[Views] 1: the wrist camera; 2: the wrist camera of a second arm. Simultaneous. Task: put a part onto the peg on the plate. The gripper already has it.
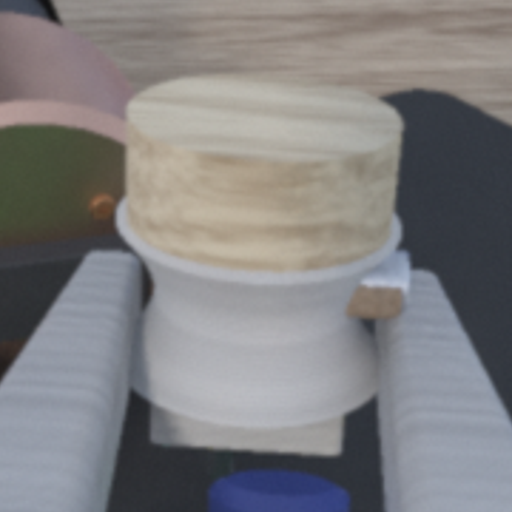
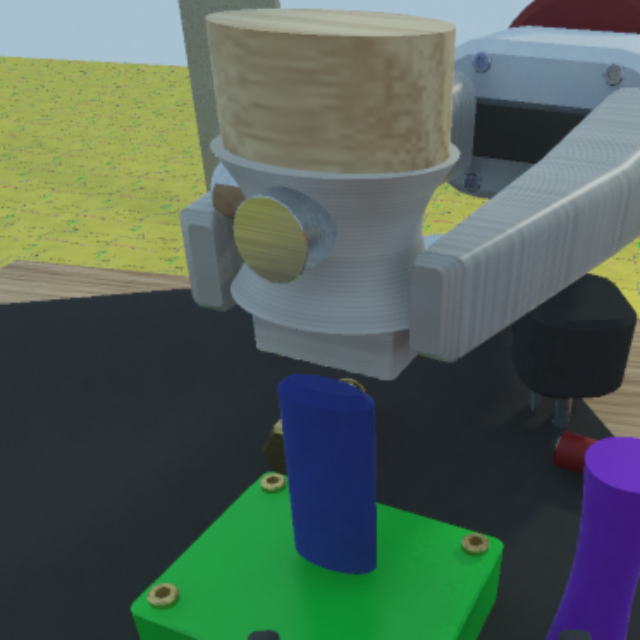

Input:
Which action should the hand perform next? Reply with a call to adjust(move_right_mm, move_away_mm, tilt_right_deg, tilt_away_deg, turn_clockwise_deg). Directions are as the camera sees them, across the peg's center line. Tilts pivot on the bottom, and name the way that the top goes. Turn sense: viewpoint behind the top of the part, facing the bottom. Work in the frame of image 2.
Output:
adjust(-3.4, 4.1, 0, 0, 0)
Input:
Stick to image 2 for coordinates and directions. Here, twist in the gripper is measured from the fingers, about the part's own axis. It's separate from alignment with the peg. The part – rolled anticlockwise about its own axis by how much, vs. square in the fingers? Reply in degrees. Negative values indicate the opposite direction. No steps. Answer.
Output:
0.0
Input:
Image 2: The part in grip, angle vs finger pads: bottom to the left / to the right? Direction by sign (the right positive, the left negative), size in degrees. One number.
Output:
0.0
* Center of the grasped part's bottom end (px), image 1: [247, 416]
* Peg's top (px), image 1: [280, 482]
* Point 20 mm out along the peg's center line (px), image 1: [289, 361]
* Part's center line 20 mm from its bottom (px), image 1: [254, 289]
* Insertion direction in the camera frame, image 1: [-0.04, 0.90, 0.44]
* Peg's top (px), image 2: [325, 384]
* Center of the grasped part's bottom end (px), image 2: [342, 346]
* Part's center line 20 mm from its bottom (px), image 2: [337, 221]
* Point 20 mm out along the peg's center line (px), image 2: [318, 273]
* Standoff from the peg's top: 9.4 mm
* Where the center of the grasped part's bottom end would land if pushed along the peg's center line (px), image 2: [344, 396]
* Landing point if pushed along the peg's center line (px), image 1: [244, 471]
